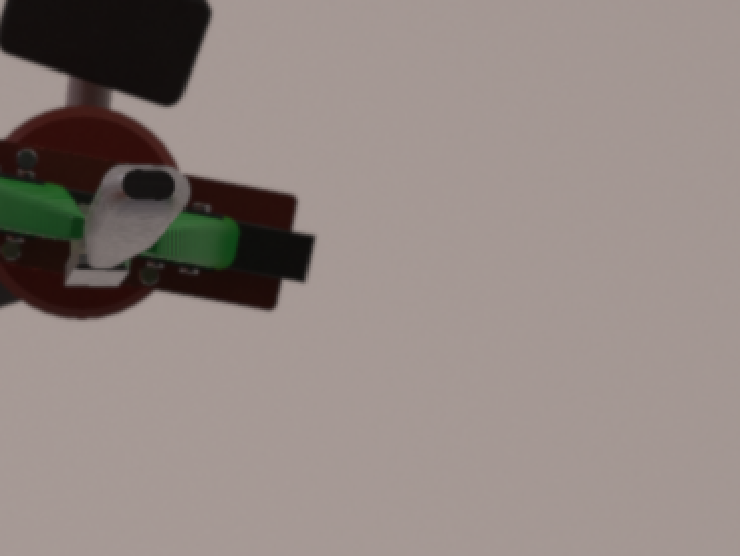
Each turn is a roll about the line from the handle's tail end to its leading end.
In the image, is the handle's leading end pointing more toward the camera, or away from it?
toward

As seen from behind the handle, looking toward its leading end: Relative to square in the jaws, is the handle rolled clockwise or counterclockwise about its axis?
clockwise
